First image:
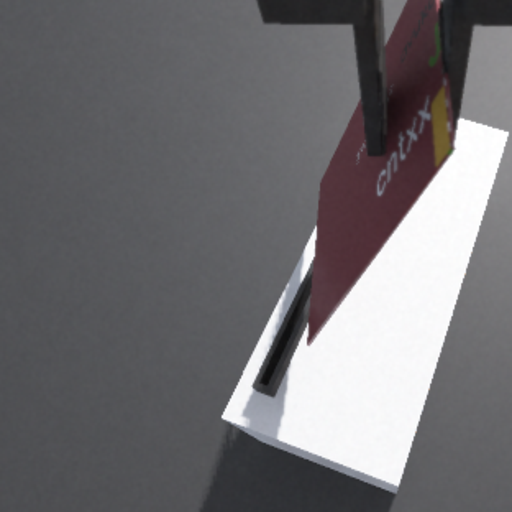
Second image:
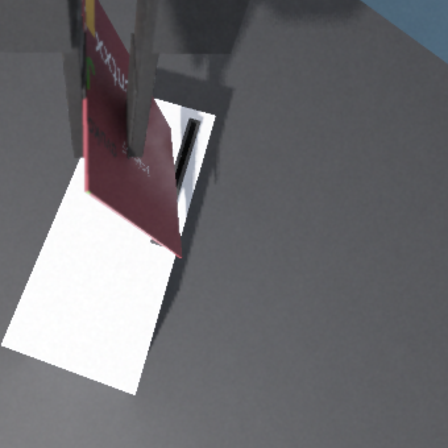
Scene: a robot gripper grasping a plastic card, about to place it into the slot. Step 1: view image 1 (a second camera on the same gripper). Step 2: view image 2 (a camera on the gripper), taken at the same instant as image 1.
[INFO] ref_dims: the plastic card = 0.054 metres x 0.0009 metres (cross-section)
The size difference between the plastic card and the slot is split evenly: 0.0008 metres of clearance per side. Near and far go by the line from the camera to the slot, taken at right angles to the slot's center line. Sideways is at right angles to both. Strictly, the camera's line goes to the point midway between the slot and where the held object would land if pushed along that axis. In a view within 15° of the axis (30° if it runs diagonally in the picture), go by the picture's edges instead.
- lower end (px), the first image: (315, 256)
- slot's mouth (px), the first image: (307, 291)
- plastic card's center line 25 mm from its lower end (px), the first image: (340, 212)
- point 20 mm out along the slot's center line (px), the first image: (297, 263)
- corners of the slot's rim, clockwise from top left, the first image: (340, 212), (347, 214), (267, 385), (259, 382)
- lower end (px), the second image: (175, 190)
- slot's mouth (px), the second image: (177, 175)
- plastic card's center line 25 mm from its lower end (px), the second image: (158, 168)
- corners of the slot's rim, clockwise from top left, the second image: (191, 121), (197, 122), (161, 237), (155, 235)
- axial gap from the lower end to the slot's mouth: 5 mm
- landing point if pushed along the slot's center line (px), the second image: (173, 195)
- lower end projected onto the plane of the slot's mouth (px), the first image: (317, 263)

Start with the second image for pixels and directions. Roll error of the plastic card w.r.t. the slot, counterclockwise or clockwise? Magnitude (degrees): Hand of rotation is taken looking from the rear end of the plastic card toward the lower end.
20 degrees counterclockwise

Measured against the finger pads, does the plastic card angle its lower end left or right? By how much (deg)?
22 degrees right

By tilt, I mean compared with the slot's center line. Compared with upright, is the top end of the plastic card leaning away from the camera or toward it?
toward

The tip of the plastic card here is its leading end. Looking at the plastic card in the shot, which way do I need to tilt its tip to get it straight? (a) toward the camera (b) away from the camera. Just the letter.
a

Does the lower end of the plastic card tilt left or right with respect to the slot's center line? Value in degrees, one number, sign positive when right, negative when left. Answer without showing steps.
+18

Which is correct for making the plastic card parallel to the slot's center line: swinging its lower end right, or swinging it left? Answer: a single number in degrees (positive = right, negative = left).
-18

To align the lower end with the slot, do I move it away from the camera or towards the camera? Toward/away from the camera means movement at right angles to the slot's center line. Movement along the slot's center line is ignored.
away

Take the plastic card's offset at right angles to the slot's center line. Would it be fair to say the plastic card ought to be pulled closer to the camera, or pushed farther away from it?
pushed

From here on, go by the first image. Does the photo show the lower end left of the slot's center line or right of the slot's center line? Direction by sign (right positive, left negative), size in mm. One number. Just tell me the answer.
+5

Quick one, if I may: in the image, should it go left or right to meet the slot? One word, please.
left
